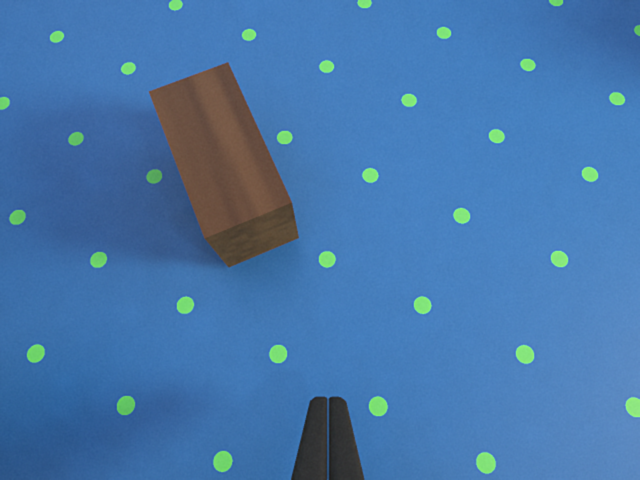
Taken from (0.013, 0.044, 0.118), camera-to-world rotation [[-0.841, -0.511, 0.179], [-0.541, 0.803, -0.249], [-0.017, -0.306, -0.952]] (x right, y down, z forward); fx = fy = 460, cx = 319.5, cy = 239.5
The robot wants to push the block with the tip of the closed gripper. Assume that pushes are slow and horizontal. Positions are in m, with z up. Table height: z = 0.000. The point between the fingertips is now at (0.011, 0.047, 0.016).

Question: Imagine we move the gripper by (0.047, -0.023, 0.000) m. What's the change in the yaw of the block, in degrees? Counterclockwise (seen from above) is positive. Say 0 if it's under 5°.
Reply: -15

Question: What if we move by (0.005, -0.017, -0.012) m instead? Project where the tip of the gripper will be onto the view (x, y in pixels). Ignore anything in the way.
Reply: (348, 330)

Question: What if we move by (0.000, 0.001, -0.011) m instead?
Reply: (325, 408)

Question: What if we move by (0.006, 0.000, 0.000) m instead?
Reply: (302, 388)
